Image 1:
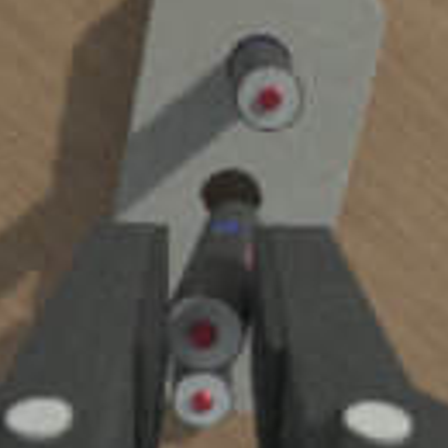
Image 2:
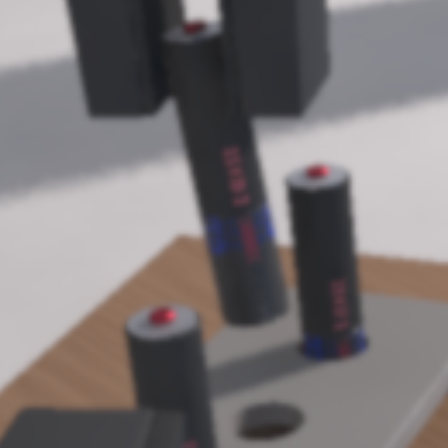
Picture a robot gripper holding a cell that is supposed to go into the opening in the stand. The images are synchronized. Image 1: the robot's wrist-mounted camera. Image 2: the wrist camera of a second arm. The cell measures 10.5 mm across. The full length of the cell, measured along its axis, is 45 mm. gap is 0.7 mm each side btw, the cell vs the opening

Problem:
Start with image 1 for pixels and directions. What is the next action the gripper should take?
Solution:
Swing the cell's rear end 6 deg right and 3 deg away from the camera, pivoting on its tip. Then guide it straight in.
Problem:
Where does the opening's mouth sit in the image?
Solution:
(230, 198)
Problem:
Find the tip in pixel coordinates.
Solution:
(234, 229)
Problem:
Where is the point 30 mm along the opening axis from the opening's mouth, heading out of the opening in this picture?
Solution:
(234, 255)
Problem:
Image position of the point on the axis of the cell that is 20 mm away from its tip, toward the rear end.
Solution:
(223, 268)
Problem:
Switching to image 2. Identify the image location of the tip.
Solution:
(256, 315)
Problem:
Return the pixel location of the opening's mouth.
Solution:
(266, 421)
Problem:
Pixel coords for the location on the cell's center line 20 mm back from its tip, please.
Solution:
(230, 190)
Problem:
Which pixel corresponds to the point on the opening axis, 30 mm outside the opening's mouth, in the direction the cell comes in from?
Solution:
(246, 244)
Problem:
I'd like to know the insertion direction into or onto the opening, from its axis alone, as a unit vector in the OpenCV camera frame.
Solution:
[0.08, 0.90, 0.43]
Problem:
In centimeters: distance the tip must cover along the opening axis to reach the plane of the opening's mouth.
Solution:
1.83 cm
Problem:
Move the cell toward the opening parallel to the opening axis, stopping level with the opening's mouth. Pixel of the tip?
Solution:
(269, 421)
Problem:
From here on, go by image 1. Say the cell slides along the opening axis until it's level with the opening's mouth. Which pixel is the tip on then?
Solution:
(232, 197)
